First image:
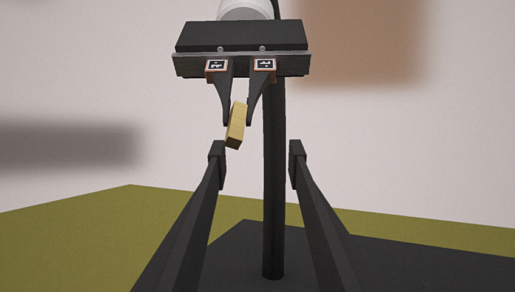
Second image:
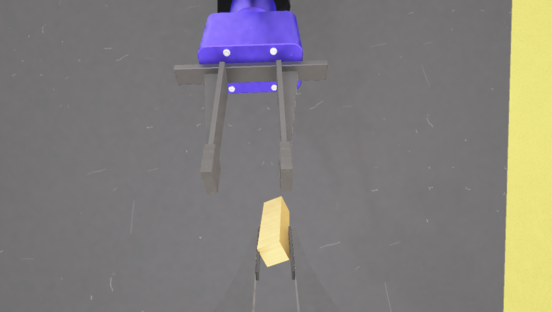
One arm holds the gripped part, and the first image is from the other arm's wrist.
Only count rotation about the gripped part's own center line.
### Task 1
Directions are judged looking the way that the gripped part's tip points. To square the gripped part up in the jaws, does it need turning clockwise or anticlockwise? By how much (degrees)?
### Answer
23.8° clockwise
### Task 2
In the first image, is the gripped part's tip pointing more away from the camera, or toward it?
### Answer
Toward
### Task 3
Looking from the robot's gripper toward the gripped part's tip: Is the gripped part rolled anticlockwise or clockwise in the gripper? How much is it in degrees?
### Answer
23.8° anticlockwise
